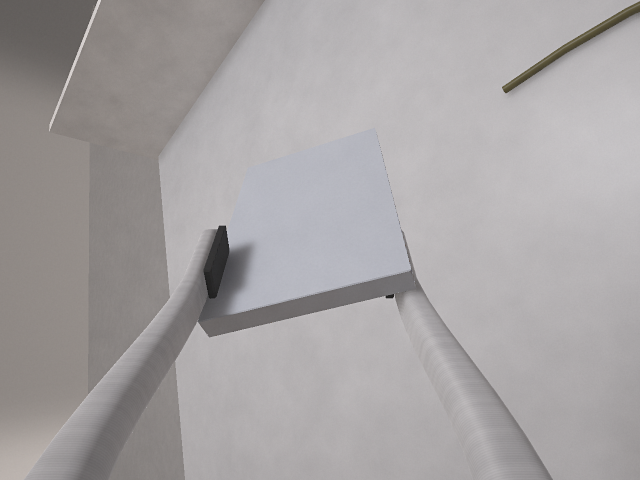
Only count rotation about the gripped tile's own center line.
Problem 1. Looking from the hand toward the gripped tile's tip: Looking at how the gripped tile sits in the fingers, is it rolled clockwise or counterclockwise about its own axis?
counterclockwise

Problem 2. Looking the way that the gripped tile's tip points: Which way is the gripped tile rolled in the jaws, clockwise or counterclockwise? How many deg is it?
19° counterclockwise
